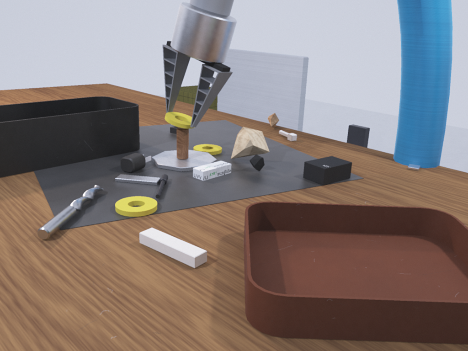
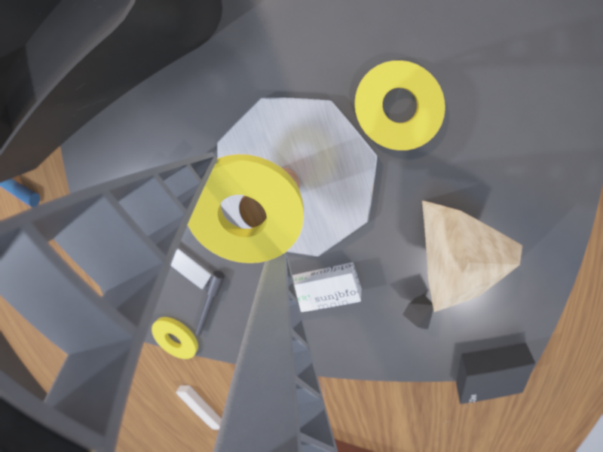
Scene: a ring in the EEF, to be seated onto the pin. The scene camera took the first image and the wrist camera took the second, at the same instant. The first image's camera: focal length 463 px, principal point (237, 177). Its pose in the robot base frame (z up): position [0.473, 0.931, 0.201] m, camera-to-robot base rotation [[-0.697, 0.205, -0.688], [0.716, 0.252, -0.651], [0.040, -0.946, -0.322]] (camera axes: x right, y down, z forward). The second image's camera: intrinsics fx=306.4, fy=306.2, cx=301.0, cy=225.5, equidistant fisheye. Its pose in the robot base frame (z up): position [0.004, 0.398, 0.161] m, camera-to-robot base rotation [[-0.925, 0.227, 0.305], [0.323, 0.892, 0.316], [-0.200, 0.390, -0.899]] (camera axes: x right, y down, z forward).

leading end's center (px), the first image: (180, 122)
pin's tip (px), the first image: (182, 127)
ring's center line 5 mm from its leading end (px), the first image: (181, 118)
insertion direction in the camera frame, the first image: [-0.04, 0.95, 0.32]
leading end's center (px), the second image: (244, 208)
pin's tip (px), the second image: (256, 212)
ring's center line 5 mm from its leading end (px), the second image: (242, 215)
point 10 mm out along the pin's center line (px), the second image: (248, 221)
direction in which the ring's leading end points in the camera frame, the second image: [0.02, -0.58, 0.81]
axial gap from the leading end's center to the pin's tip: 7.4 mm
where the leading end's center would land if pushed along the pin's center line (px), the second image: (251, 202)
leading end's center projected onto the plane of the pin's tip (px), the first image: (180, 127)
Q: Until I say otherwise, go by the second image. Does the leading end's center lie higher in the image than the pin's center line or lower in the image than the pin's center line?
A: higher
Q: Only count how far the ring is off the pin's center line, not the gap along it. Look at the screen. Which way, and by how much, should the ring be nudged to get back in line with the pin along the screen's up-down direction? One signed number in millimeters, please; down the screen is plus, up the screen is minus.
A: +4.1 mm
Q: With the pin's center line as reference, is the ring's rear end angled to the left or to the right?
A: right
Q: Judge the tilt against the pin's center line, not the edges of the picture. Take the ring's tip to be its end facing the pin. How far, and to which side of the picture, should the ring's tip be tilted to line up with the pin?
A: 10° to the right
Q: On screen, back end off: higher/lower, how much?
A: Lower, 12°
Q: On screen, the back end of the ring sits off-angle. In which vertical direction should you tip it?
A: Up
